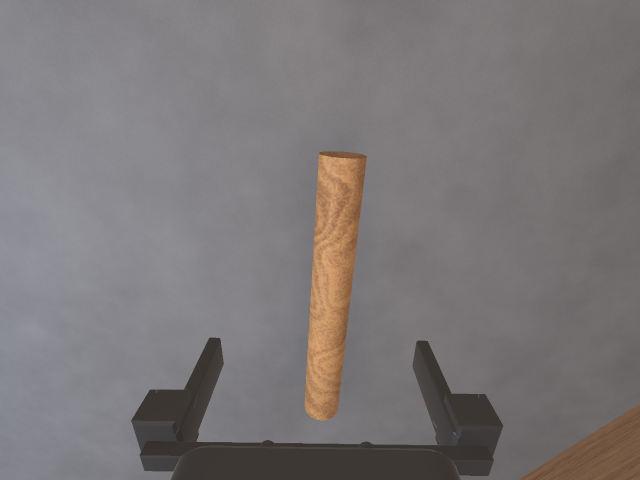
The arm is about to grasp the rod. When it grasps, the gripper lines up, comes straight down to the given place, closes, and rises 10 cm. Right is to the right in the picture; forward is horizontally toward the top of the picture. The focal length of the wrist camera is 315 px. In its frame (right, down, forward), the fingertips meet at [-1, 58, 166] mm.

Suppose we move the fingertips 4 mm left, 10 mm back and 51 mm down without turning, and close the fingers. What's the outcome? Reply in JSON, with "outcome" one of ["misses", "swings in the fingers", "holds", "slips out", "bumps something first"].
{"outcome": "holds"}

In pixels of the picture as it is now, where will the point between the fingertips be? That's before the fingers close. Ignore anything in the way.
[312, 308]

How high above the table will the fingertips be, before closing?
14 mm

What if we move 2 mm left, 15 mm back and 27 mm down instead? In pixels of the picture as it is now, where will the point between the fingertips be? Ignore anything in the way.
[315, 338]

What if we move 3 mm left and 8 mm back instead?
[312, 362]

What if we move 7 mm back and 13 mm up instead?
[318, 379]

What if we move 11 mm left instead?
[298, 350]
